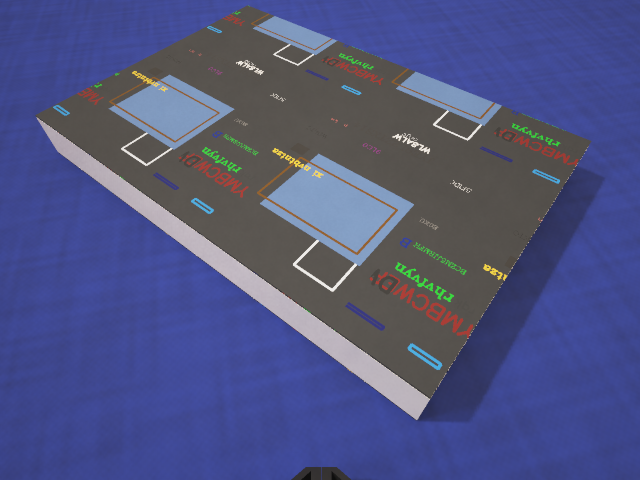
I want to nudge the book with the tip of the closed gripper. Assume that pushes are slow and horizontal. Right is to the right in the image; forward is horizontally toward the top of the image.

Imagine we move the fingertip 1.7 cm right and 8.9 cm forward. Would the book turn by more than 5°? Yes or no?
Yes

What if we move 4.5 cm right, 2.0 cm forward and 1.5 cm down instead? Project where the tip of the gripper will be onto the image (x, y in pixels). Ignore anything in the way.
[459, 413]

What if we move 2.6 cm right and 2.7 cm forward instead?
[404, 374]

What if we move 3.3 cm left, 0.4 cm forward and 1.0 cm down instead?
[206, 463]
